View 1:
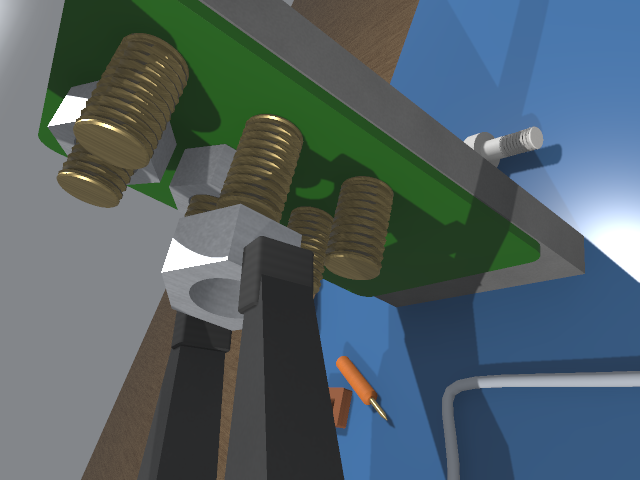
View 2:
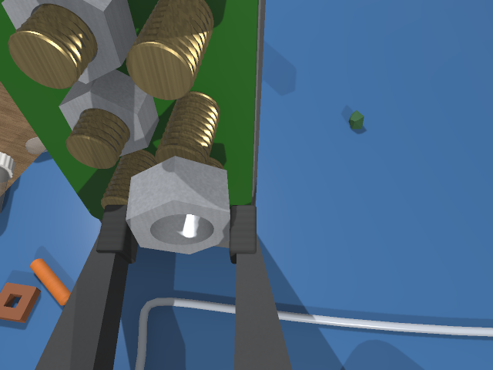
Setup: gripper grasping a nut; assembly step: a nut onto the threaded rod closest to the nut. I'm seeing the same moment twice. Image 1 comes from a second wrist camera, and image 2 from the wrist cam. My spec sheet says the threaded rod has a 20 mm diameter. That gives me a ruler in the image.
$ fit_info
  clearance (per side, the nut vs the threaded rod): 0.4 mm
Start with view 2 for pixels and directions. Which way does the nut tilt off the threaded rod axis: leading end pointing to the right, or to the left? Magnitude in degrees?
13° left
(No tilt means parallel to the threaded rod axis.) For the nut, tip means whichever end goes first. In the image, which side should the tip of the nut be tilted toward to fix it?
Right
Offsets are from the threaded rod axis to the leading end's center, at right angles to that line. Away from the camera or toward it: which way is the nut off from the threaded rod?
toward
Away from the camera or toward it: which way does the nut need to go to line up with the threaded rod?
away
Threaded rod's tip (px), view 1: [247, 216]
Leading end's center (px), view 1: [241, 246]
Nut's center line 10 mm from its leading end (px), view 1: [235, 276]
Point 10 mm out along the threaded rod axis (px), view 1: [237, 246]
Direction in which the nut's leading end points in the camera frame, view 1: [0.07, -0.80, 0.60]
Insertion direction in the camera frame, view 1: [0.22, -0.88, 0.43]
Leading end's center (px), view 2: [183, 188]
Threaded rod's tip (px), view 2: [180, 164]
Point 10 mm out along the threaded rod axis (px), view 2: [173, 185]
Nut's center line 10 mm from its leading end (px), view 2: [182, 212]
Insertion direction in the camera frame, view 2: [0.14, -0.80, 0.58]
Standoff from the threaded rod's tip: 11 mm
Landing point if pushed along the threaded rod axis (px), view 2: [190, 165]
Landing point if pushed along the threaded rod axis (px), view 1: [252, 212]
